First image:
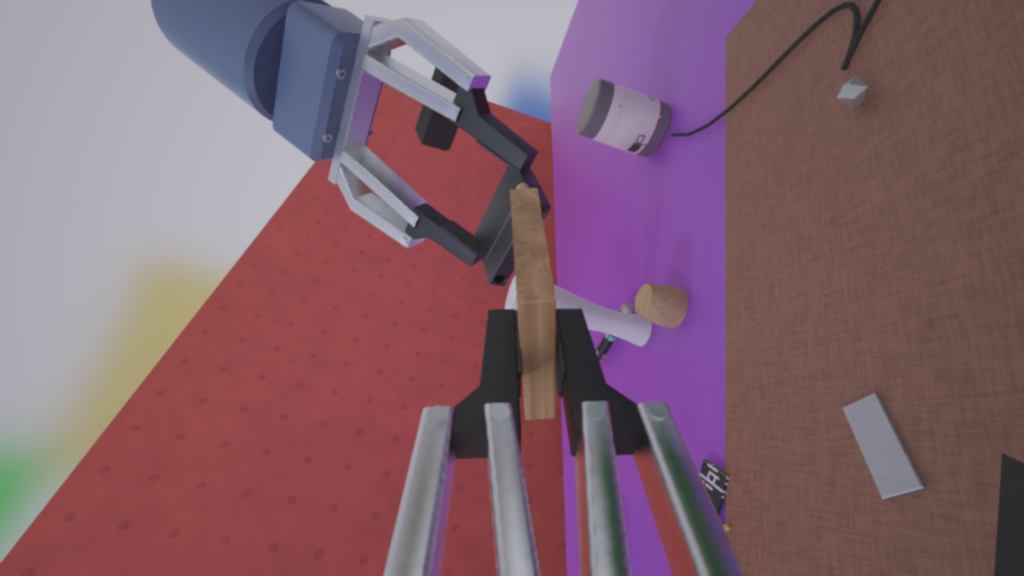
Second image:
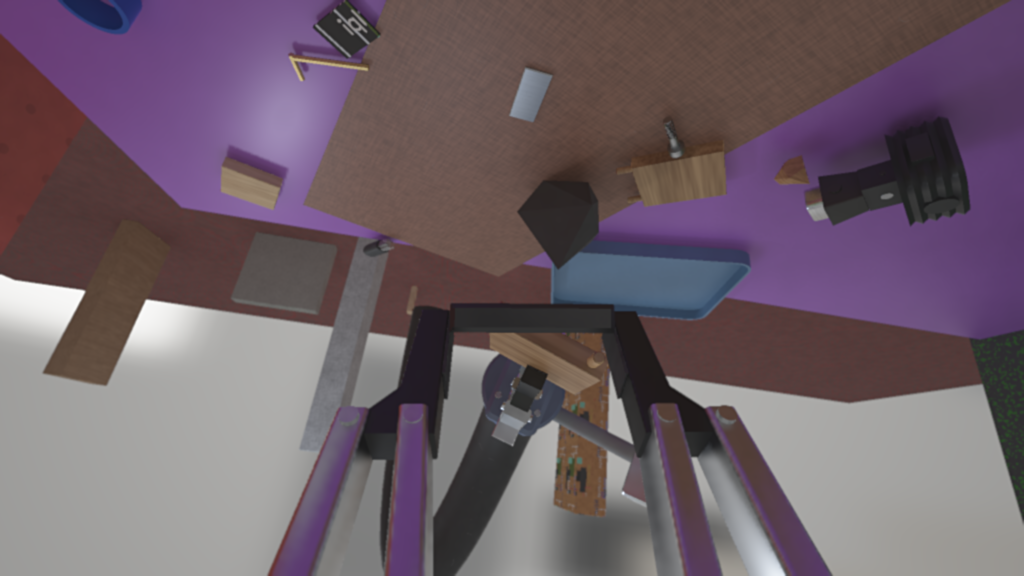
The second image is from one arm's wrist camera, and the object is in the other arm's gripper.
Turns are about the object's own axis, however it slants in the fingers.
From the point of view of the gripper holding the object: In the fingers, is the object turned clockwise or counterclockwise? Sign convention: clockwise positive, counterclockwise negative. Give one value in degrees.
-4
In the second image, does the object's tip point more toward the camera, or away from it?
Toward
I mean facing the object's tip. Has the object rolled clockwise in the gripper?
Yes
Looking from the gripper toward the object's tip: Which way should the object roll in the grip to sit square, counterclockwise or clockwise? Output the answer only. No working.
Clockwise
